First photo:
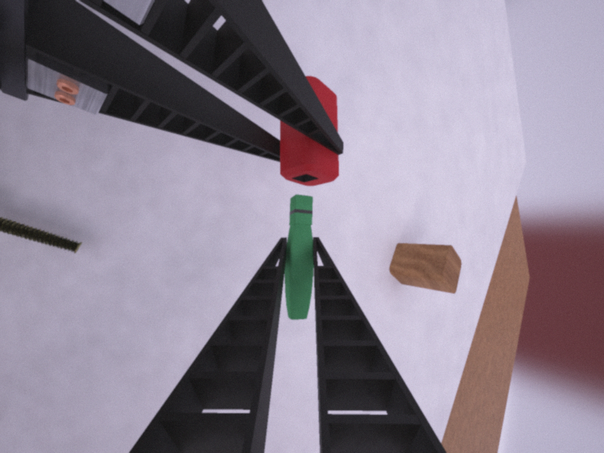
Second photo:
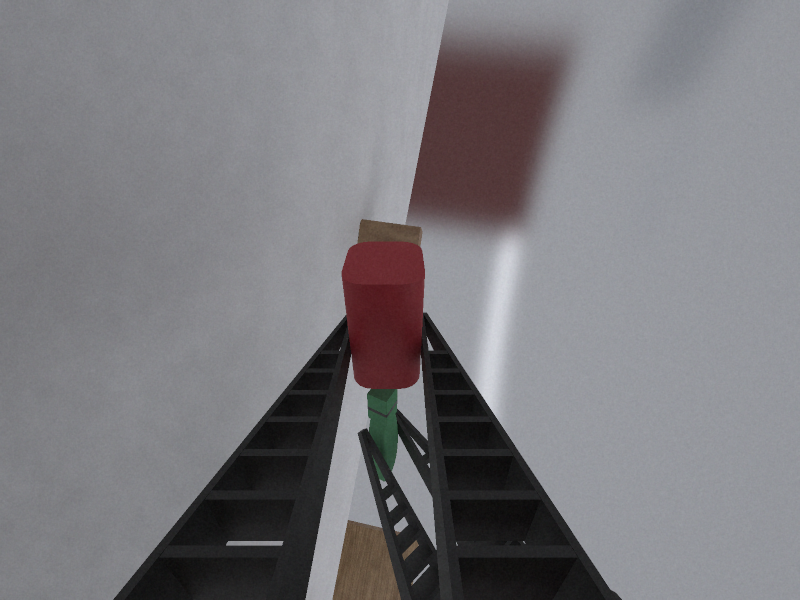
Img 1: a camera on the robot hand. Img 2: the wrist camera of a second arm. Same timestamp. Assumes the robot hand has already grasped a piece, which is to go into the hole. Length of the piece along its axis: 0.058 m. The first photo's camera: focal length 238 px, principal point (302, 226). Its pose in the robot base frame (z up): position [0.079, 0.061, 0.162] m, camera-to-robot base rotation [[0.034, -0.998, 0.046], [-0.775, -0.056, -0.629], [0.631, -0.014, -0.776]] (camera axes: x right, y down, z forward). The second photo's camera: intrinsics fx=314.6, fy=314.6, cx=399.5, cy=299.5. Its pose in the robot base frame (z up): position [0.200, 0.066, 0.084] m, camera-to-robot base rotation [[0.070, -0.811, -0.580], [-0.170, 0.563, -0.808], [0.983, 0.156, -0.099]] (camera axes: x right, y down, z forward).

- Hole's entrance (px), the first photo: (305, 178)
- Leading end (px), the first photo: (301, 197)
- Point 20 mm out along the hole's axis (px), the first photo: (305, 217)
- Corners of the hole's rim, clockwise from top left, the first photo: (290, 178), (306, 173), (319, 178), (304, 182)
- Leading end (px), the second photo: (382, 390)
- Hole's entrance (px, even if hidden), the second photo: (385, 369)
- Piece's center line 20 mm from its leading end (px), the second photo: (383, 422)
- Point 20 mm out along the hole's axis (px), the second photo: (386, 403)
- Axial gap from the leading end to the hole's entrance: 9.7 mm
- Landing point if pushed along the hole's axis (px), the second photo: (381, 373)
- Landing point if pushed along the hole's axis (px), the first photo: (301, 178)
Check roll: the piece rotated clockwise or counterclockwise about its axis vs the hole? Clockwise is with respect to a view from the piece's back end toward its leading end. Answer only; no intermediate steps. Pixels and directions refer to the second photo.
Counterclockwise
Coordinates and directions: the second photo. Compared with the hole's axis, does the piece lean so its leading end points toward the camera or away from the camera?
Away
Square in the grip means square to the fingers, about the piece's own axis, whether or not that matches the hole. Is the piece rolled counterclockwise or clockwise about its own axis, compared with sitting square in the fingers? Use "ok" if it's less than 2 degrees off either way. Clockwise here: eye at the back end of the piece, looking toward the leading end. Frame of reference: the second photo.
Clockwise
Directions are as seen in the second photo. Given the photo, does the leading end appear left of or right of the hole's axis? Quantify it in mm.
1.4 mm left
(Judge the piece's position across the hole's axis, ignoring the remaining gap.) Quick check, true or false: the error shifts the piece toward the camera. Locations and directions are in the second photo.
True
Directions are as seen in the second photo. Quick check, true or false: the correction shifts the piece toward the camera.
False
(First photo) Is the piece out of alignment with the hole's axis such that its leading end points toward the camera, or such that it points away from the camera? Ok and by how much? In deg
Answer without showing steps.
1.4 degrees away
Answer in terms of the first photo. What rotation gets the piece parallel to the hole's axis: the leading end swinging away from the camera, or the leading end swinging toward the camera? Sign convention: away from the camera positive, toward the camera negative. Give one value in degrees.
-1.4
